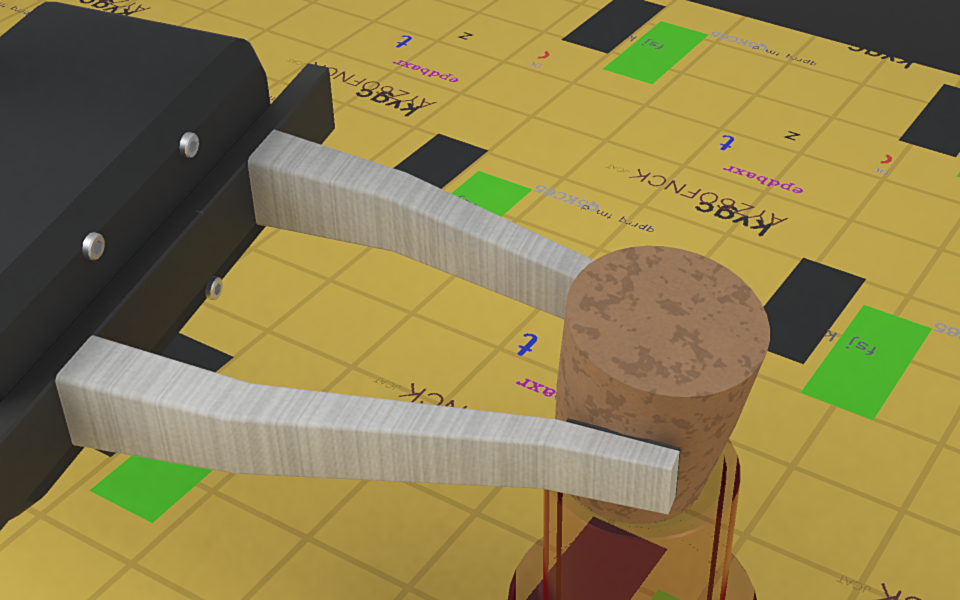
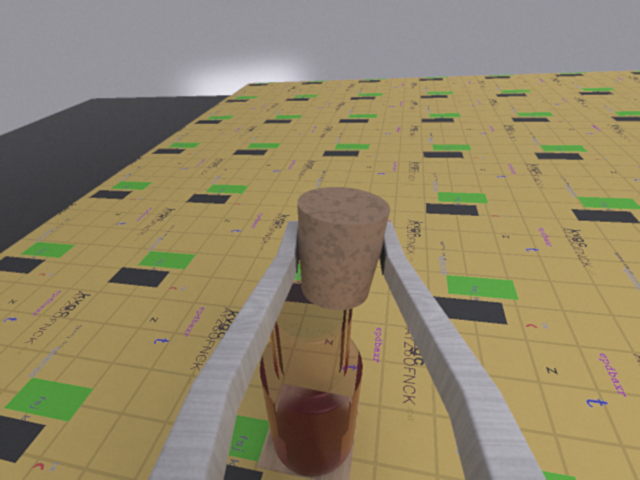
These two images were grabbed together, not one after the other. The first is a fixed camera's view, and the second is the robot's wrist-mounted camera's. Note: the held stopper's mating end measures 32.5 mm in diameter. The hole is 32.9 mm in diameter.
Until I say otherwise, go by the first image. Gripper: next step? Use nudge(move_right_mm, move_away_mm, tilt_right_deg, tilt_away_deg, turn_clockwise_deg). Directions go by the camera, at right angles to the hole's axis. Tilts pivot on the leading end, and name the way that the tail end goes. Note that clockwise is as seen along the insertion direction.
nudge(2.3, 10.8, -7, 5, 0)
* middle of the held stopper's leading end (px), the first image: [630, 460]
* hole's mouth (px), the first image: [642, 464]
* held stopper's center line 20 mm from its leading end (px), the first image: [648, 390]
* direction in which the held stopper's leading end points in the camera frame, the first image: [-0.09, 0.69, 0.72]
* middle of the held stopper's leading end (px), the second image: [335, 287]
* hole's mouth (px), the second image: [309, 307]
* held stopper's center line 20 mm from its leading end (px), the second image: [339, 247]
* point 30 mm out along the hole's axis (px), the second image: [308, 256]
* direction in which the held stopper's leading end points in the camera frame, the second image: [-0.06, 0.87, 0.49]
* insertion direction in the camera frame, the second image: [0.00, 0.79, 0.61]
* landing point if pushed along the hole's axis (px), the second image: [334, 307]
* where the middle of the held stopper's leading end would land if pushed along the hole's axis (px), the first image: [627, 504]
